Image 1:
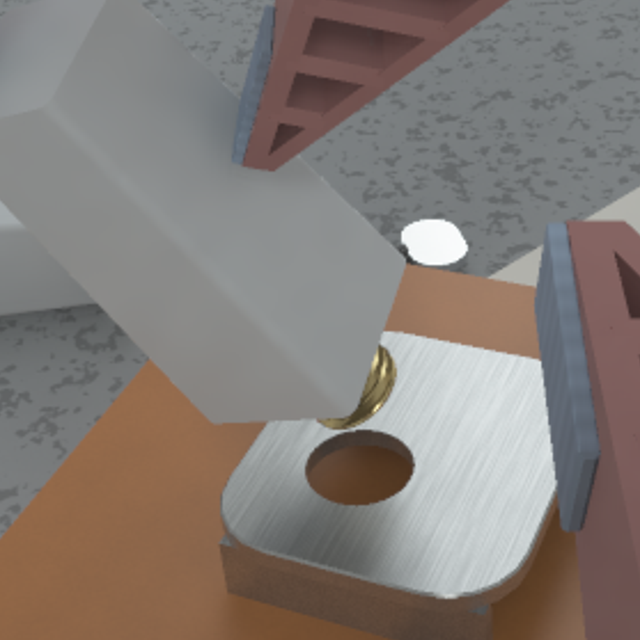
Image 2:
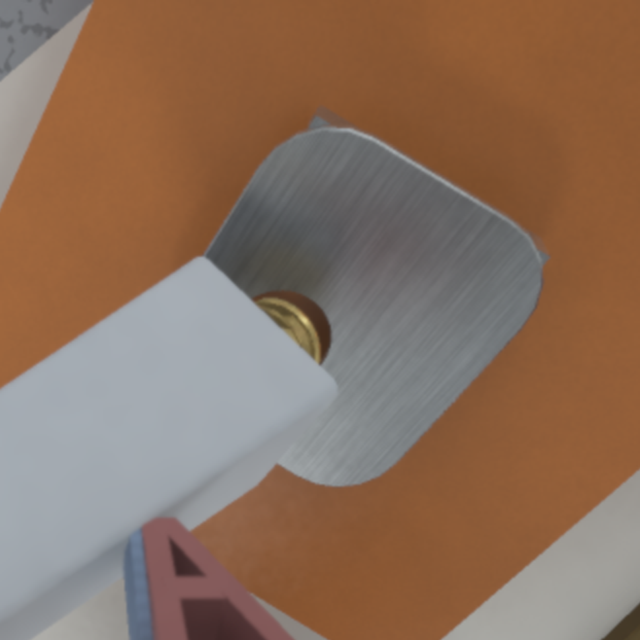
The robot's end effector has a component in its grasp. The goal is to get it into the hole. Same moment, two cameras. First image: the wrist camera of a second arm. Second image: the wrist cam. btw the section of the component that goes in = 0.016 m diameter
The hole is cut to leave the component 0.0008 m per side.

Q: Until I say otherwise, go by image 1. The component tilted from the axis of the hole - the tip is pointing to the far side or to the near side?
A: Far side

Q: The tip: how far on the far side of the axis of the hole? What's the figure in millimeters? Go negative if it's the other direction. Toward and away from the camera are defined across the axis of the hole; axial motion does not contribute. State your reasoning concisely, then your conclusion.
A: Image 1: tip at (356, 389), hole at (359, 466)
Image 2: tip at (280, 341), hole at (279, 338)
Let g be the gap along the axis, d the offset away from image 1's camera, and s the offset to the right in image 1
s ≈ 0.7 mm
In image 1 it looks 11.9 mm out along the axis: 0.74 g + 0.67 d = 11.9
In image 2 it looks 0.5 mm out along the axis: 0.38 g - 0.92 d - 0.09 s = 0.5
Solving: g = 12.1 mm, d = 4.4 mm
Final answer: 4.4

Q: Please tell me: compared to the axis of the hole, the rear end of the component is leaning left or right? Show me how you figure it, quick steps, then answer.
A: Tip at (356, 389)
50 mm back along its center line: (163, 195)
If it were straight, that would be at (329, 113)
The difference has a component of 171.7 px left
At about 7.15 px/mm, that's 171.7 / 7.15 = 24.0 mm
Its rear end leans asin(24.0 / 50) = 29° that way, so its tip points right
Final answer: Left
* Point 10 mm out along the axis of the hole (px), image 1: (354, 418)
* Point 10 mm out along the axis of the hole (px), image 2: (273, 360)
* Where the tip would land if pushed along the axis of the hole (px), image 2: (286, 315)
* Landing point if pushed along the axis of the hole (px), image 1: (362, 447)
